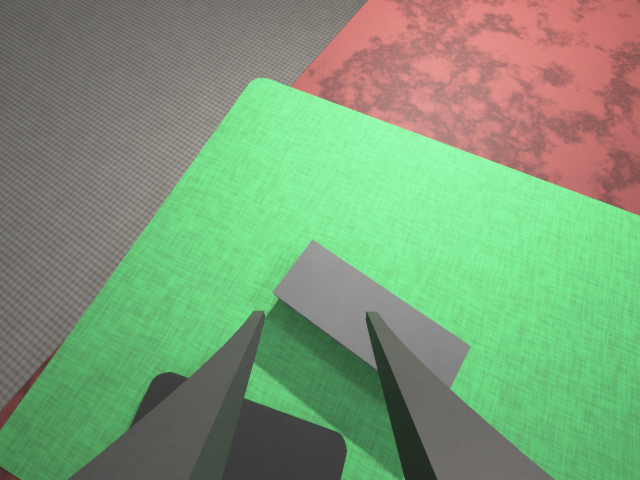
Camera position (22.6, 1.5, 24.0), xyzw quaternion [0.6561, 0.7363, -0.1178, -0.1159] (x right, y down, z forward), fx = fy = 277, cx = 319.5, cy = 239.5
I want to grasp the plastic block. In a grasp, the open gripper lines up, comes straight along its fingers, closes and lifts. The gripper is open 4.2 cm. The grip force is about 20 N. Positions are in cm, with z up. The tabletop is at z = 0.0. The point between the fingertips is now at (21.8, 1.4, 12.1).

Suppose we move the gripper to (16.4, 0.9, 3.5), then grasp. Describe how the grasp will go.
It slips out of the fingers as they lift.

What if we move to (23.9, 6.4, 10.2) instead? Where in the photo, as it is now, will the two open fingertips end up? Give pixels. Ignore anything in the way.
(373, 377) and (466, 377)

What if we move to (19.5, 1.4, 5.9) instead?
(287, 283) and (351, 284)

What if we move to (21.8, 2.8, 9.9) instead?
(299, 320) and (385, 321)

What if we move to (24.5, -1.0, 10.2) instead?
(208, 372) and (302, 373)

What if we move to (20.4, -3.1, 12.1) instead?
(166, 269) and (263, 270)

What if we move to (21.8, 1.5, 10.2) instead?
(272, 317) and (360, 318)

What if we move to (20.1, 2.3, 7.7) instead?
(298, 291) and (369, 292)
